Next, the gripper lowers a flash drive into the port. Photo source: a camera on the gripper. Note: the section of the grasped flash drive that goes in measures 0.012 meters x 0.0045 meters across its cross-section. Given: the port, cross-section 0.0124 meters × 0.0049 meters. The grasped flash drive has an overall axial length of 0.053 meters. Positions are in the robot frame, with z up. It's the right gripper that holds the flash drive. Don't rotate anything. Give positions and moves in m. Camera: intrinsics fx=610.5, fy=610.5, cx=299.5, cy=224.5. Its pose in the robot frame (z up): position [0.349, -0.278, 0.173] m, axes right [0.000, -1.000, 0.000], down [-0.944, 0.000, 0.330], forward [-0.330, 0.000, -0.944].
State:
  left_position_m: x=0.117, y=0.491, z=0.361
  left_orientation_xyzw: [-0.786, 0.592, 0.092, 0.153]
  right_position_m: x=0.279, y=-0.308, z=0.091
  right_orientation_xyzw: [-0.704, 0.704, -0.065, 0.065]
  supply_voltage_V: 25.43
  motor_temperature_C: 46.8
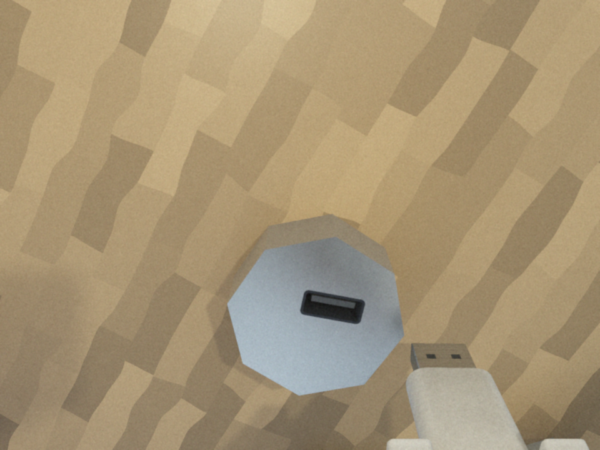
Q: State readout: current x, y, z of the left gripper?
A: x=0.117, y=0.491, z=0.361

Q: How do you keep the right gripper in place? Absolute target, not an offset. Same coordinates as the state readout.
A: x=0.279, y=-0.308, z=0.091
